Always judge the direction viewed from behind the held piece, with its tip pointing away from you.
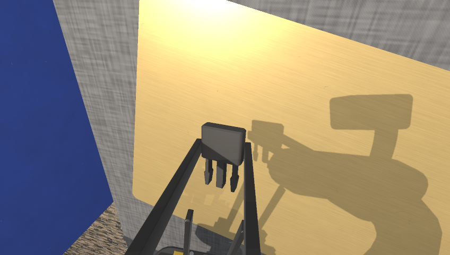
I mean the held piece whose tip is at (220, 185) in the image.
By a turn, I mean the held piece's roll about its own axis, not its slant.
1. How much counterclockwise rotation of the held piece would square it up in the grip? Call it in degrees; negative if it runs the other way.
16
